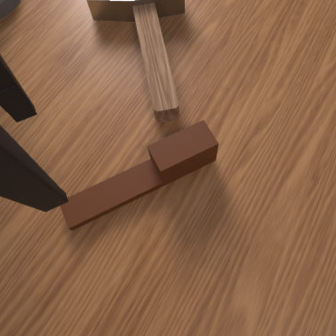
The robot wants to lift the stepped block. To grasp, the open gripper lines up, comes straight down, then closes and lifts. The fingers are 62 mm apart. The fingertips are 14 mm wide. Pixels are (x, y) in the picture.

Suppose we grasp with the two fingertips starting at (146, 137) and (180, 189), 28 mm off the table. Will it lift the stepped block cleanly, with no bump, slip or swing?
Yes.
